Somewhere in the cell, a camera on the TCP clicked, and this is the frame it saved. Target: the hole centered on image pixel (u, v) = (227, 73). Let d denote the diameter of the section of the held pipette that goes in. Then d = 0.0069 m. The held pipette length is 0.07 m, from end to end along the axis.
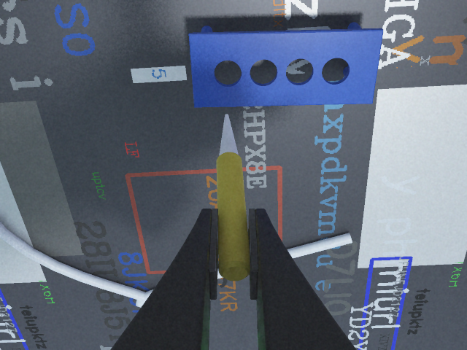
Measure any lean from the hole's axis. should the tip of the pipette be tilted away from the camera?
yes
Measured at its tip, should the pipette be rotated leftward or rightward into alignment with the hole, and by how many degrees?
Rightward, 3°
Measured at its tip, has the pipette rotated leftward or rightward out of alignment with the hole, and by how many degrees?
Leftward, 3°
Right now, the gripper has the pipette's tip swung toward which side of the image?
Left
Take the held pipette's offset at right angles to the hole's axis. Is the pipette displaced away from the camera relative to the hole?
Yes
